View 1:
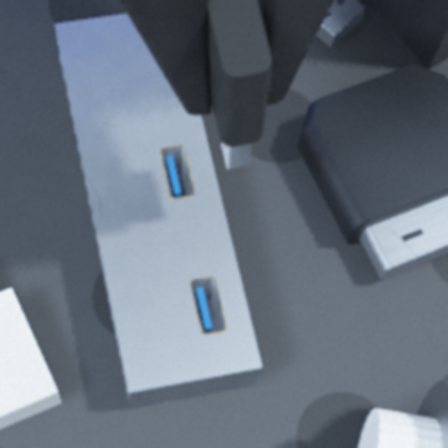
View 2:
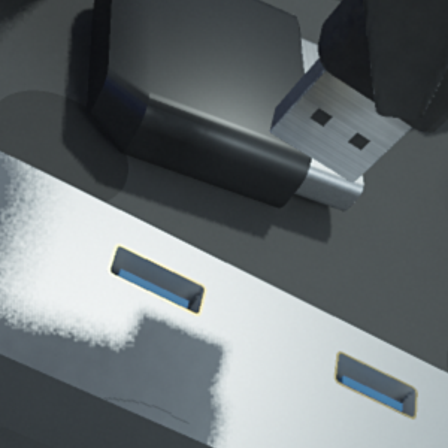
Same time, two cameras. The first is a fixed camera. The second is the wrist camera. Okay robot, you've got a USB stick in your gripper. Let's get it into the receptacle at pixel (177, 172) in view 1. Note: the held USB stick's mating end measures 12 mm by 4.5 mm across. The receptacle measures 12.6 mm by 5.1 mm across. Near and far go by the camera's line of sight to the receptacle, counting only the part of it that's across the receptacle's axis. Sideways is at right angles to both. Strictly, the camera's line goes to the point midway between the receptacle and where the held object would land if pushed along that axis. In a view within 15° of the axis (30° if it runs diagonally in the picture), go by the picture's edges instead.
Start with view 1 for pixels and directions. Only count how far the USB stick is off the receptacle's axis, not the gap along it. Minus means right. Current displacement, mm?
-10.8 mm
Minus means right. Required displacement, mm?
10.8 mm
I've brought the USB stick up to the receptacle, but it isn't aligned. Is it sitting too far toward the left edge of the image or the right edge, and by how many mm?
The right edge, 10.8 mm
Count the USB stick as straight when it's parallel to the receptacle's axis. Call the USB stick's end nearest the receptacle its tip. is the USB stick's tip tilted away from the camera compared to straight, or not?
yes
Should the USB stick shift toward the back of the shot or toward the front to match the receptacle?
Toward the back
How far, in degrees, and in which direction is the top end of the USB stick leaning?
3° to the left
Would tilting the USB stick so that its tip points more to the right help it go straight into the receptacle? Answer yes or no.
no
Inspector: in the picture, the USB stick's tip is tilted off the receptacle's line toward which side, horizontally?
Right
